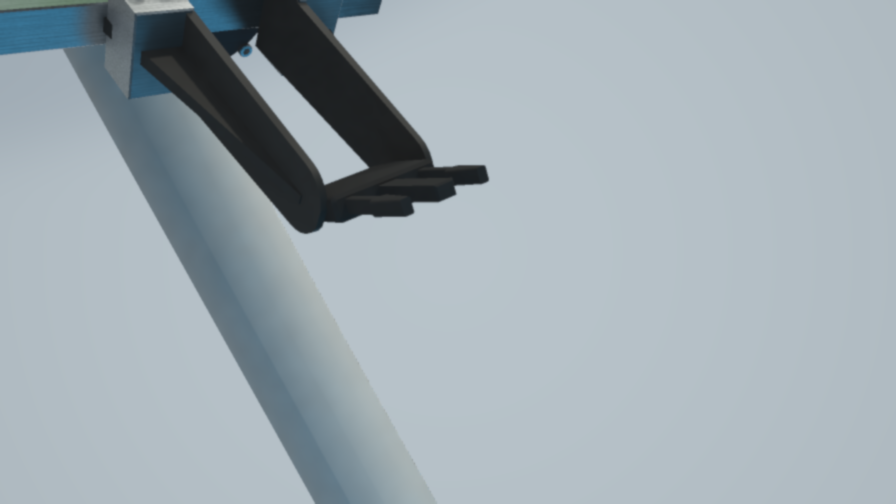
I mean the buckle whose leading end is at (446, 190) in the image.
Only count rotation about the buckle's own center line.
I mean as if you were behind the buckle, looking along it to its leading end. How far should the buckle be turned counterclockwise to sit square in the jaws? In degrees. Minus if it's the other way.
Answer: 6
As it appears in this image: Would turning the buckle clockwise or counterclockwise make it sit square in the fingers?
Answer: Clockwise
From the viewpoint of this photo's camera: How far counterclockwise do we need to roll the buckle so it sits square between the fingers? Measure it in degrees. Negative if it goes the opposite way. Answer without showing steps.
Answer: -6
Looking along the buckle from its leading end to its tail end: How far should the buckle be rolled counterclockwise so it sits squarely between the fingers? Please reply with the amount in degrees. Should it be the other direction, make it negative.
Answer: -6
